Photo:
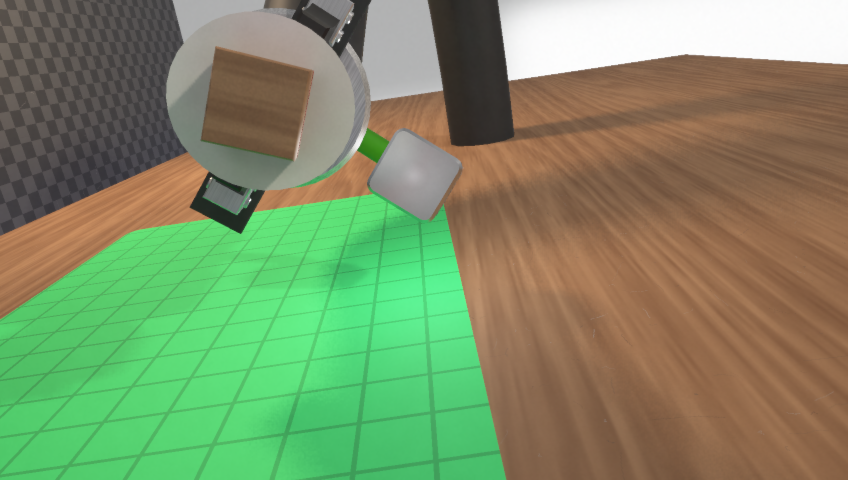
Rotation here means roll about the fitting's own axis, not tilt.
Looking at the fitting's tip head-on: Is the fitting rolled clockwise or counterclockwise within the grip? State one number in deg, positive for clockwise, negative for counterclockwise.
-17.8

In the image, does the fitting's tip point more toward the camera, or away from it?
toward
